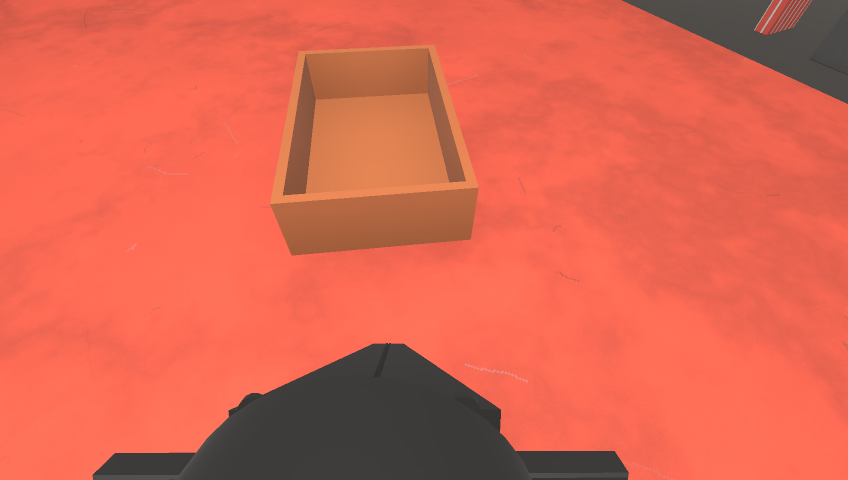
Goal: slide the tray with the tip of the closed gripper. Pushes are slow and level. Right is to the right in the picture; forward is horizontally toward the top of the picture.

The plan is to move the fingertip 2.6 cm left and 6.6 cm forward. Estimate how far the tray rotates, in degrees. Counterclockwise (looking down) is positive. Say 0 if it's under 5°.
-7

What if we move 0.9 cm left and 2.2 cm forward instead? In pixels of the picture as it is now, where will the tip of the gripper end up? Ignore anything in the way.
[367, 299]
